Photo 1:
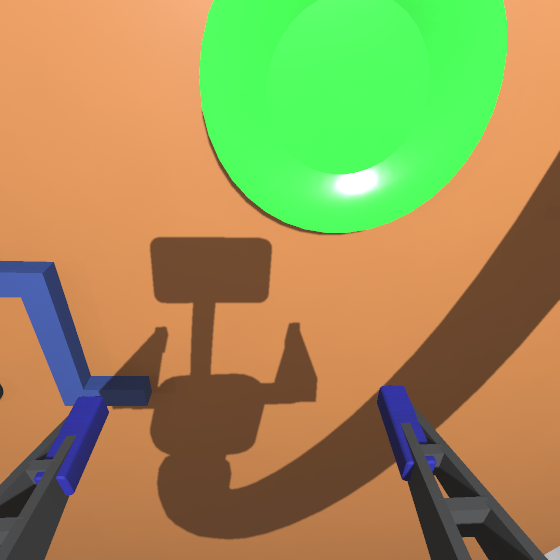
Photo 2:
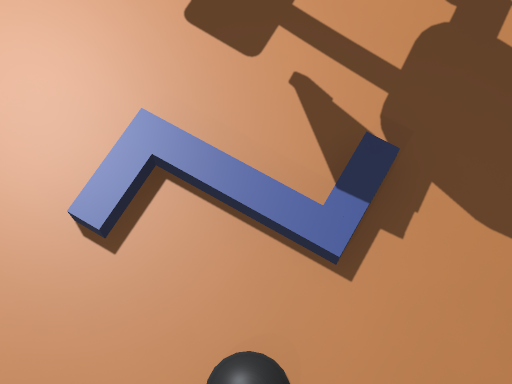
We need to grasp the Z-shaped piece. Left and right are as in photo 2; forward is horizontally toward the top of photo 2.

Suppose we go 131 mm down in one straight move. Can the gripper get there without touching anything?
Yes
